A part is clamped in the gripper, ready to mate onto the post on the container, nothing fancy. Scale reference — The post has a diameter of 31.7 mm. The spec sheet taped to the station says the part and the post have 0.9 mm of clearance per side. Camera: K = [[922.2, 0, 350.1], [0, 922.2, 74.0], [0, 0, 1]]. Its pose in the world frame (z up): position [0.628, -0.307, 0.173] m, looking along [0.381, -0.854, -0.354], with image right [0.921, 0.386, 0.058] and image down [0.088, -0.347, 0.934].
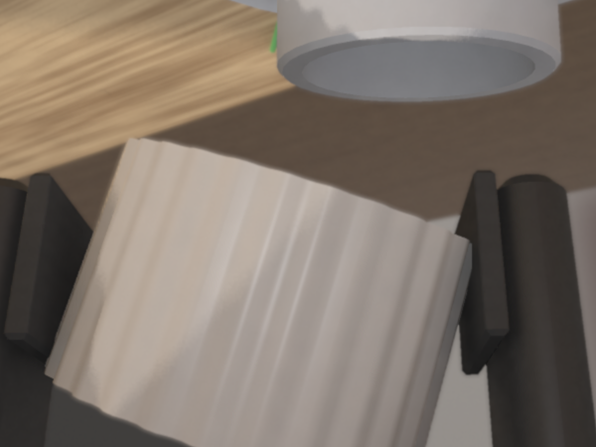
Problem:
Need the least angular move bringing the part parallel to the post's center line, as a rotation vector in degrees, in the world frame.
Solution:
[-7, 16, 2]
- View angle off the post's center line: 76 deg
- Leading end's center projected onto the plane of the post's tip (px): (302, 72)
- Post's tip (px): (417, 73)
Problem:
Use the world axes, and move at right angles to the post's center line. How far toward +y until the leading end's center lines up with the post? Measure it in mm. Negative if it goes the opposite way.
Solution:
4
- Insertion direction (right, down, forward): [-0.01, -0.97, 0.24]
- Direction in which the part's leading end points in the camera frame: [0.29, -0.93, 0.23]
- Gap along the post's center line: 14 mm
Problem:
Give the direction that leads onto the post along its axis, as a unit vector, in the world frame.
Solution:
[0.00, 0.13, -0.99]
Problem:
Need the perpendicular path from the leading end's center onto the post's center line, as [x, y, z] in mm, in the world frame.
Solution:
[12.1, 4.4, 0.6]
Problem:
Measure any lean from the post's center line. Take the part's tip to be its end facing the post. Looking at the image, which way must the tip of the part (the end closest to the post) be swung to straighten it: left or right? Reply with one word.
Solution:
left
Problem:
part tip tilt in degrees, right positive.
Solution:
17
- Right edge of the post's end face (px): (552, 71)
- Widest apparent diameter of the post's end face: 273 px
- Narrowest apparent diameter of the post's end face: 66 px
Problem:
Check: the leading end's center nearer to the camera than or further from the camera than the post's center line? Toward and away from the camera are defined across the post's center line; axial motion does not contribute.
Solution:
Nearer
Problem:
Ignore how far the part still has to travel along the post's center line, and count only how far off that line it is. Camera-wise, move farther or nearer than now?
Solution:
Farther
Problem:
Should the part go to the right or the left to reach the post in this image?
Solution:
The right
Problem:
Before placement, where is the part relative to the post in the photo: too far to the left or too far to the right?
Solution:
It's too far to the left.
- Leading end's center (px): (302, 197)
